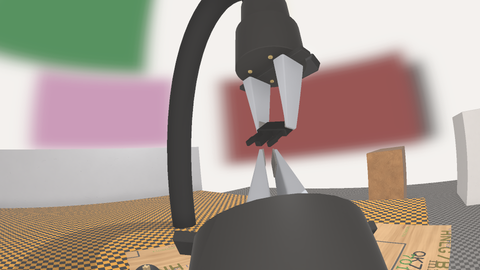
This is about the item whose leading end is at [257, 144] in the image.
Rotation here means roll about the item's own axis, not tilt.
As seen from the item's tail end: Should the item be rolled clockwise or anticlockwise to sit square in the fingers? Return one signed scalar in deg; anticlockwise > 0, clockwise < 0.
-16

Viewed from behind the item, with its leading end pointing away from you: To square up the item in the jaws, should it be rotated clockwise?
yes

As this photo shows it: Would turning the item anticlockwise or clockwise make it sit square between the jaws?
anticlockwise

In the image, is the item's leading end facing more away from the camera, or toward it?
toward

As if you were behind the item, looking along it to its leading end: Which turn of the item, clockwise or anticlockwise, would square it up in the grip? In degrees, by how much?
16 deg clockwise
